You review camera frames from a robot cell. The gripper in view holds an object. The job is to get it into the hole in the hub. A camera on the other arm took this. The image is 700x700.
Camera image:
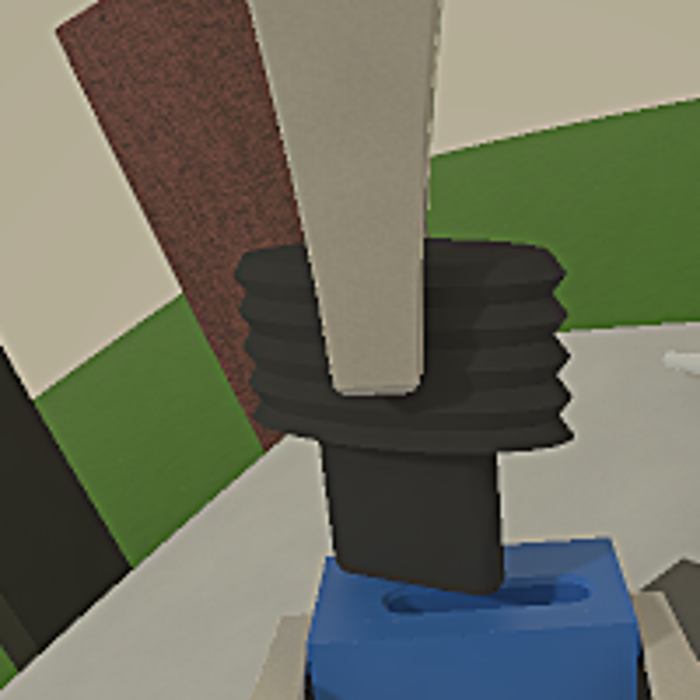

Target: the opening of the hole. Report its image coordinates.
(488, 594)
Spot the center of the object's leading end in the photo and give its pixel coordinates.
(418, 575)
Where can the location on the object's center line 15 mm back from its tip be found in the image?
(409, 487)
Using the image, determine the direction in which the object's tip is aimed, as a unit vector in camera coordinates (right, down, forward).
[0.08, 0.91, 0.41]
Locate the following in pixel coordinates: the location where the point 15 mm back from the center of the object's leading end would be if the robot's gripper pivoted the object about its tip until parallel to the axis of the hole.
(409, 486)
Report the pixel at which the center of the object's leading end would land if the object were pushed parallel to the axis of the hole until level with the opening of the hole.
(418, 584)
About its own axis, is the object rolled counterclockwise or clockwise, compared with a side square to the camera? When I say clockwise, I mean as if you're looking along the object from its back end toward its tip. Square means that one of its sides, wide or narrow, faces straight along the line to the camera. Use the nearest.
clockwise
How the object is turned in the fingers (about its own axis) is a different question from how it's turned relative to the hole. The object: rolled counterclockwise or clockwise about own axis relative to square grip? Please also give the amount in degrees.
28.1° clockwise
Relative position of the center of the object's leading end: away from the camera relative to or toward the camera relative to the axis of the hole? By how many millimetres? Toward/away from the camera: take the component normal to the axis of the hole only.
5 mm away
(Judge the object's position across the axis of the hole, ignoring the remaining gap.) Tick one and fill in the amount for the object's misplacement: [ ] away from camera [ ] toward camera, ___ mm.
Away from camera, 5 mm
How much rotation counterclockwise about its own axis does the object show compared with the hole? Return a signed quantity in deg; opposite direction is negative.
-28.1
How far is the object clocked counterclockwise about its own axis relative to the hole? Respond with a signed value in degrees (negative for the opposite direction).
-28.1
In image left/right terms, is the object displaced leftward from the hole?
Yes
